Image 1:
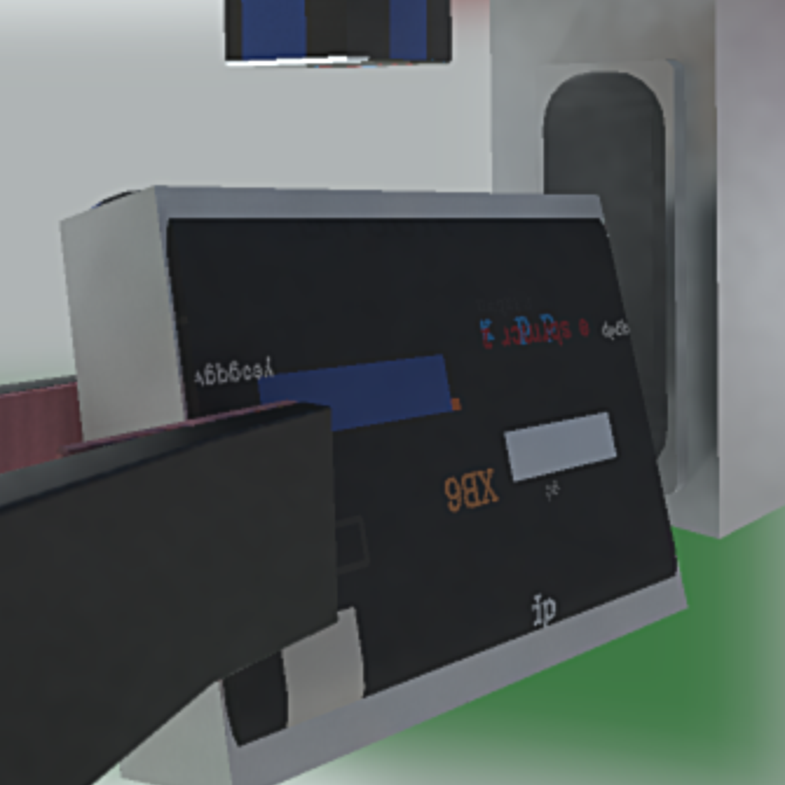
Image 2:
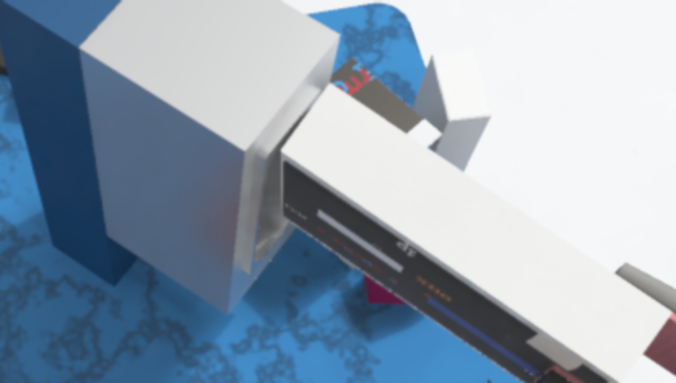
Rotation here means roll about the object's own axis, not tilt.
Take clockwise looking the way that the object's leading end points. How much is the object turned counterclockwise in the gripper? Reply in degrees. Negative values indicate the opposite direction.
12
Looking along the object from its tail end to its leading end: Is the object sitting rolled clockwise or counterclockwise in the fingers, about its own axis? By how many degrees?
Counterclockwise, 12°
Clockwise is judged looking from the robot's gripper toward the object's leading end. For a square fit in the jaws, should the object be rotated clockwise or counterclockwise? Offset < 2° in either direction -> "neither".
Clockwise
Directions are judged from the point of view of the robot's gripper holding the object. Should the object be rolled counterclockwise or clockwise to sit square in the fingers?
Clockwise
